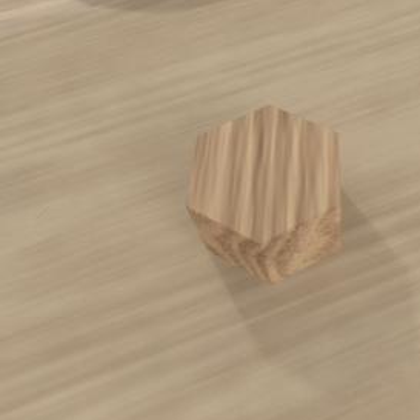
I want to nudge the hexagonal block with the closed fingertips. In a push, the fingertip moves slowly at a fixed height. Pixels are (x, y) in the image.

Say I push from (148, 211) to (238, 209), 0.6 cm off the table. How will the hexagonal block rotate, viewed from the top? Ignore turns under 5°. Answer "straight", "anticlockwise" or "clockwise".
straight
